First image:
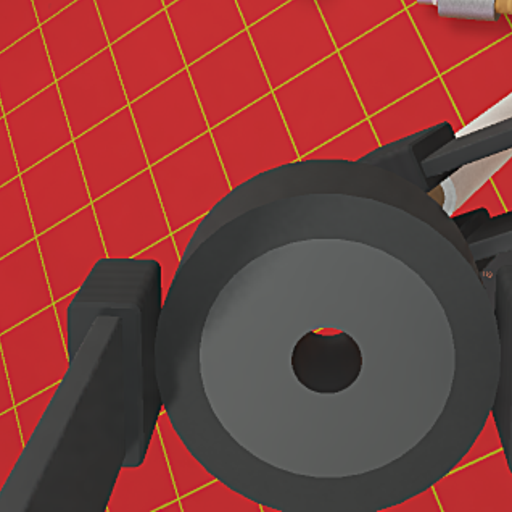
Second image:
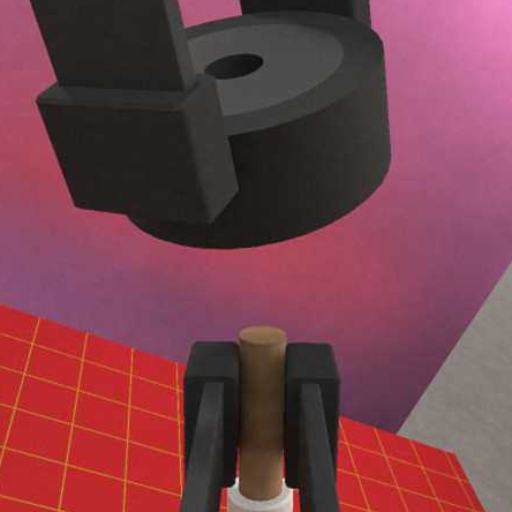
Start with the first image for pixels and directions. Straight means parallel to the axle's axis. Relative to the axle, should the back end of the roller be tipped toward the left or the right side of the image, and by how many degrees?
Toward the left side, 22 degrees
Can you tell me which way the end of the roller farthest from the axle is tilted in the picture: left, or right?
Right
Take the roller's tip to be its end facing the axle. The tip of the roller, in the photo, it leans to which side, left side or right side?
left
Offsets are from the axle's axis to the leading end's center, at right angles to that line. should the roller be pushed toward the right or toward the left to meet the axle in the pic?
toward the left
